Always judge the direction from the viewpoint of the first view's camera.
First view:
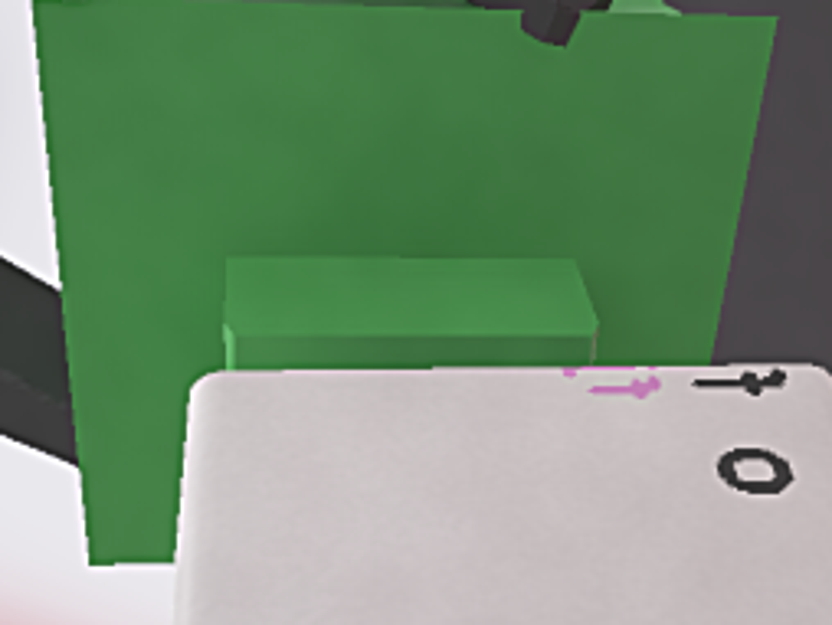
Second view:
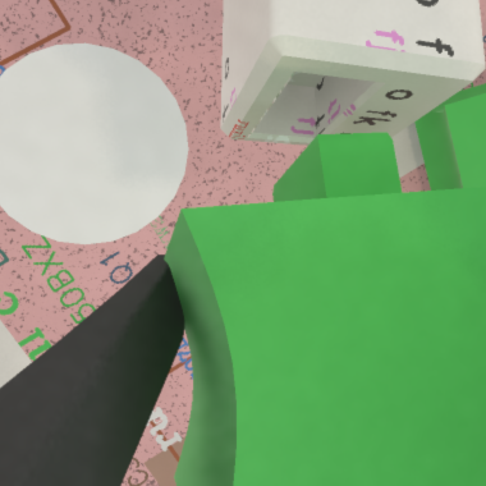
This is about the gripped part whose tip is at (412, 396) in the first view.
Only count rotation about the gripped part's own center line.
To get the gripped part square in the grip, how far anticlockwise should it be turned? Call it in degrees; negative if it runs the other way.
-17

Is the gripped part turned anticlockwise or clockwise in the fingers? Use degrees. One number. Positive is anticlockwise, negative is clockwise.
+17
